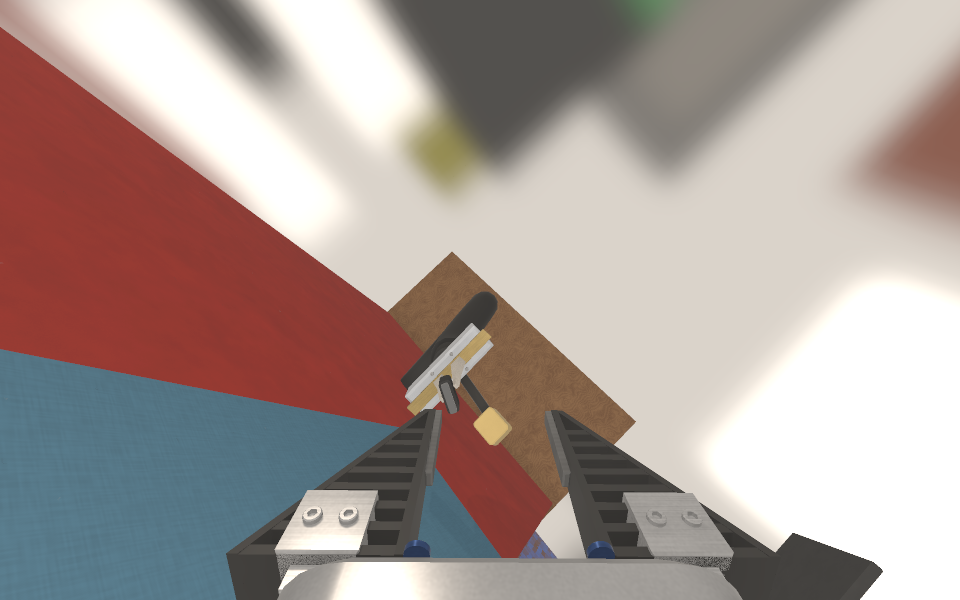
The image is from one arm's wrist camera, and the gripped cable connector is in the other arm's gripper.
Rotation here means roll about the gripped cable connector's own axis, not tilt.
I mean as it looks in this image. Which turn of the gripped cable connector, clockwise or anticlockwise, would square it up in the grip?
Anticlockwise
